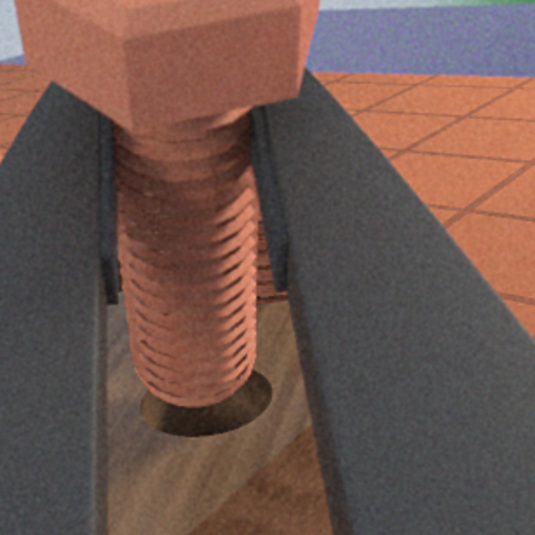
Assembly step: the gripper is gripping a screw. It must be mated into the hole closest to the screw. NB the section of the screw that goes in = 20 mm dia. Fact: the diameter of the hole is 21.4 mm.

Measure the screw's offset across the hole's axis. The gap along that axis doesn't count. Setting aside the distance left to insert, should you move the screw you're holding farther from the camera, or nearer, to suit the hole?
Nearer

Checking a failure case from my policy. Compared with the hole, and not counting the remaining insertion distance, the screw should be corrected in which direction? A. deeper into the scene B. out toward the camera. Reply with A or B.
B

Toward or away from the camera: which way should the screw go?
Toward the camera

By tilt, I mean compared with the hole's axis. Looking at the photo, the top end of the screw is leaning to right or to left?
right

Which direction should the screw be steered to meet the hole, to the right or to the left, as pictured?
It should be steered to the right.

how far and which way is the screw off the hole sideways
0.9 mm left

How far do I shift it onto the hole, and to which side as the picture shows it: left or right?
0.9 mm to the right

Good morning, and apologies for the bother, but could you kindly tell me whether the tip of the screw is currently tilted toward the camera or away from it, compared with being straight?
Away

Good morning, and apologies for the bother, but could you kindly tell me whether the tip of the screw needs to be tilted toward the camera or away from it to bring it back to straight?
Toward

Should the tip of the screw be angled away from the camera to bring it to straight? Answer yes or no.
no
